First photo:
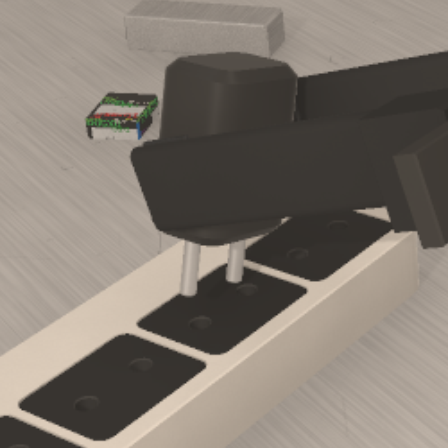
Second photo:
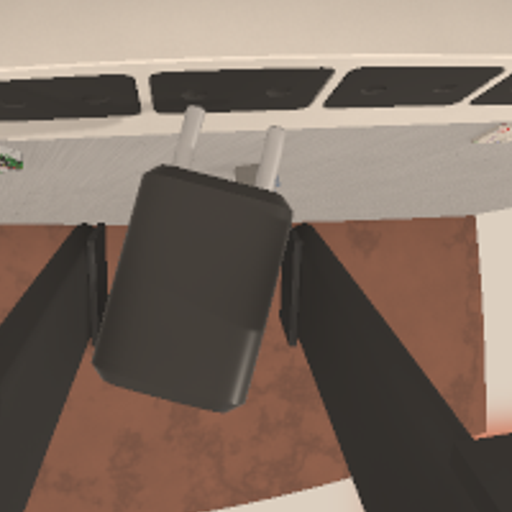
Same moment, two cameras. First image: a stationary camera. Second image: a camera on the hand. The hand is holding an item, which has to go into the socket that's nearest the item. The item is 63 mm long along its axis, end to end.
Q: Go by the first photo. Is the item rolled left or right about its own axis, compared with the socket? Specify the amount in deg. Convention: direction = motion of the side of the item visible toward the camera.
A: 1° right
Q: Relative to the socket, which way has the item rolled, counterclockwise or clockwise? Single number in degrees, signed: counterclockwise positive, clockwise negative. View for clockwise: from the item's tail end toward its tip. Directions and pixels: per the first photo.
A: +1
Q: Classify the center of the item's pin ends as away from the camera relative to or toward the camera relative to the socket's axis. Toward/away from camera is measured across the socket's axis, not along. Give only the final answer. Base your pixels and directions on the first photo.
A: Away
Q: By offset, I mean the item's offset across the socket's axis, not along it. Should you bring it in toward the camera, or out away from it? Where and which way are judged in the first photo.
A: In toward the camera
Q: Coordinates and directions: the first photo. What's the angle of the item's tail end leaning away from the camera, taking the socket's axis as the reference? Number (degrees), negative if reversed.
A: +13
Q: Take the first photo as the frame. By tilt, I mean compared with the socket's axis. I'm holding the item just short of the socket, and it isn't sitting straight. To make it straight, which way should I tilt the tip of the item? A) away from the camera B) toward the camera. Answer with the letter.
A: A
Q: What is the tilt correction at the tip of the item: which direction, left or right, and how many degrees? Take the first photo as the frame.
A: Right, 12°
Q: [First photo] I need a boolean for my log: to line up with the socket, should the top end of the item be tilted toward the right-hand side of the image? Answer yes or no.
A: no
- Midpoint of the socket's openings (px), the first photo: (223, 306)
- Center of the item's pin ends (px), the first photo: (211, 287)
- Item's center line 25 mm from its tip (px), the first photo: (220, 199)
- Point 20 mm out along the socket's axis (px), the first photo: (215, 242)
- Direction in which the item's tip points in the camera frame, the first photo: [-0.13, 0.97, 0.19]
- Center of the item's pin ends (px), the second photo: (237, 118)
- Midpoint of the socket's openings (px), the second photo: (237, 93)
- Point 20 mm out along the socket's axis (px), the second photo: (243, 181)
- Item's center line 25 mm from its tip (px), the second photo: (210, 224)
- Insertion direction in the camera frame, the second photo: [-0.05, -0.98, 0.21]
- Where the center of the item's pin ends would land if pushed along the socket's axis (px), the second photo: (236, 98)
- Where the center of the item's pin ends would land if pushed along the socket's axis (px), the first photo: (213, 302)
